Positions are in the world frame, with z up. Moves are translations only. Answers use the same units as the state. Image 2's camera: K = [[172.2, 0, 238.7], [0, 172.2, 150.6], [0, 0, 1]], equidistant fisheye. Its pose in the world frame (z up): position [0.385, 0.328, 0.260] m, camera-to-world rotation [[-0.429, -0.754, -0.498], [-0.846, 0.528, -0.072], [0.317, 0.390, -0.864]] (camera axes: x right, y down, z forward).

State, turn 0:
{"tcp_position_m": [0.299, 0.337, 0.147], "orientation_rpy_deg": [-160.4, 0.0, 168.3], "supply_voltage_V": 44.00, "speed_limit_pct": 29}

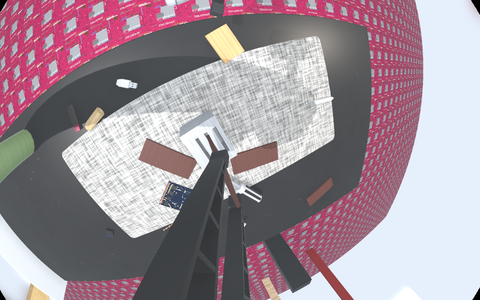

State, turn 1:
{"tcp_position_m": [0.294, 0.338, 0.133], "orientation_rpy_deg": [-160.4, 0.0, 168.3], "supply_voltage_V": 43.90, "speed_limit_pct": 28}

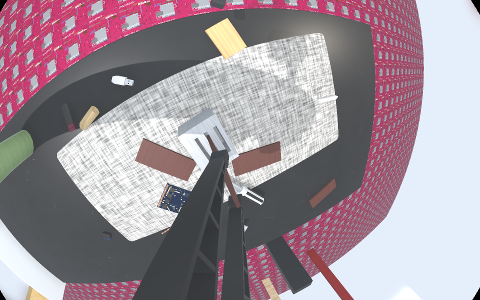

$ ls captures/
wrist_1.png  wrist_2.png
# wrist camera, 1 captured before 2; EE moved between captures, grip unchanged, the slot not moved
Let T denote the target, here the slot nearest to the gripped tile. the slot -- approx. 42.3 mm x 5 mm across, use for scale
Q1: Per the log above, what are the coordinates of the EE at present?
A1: [0.294, 0.338, 0.133]
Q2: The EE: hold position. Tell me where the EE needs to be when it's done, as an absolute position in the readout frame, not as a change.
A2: [0.294, 0.338, 0.133]
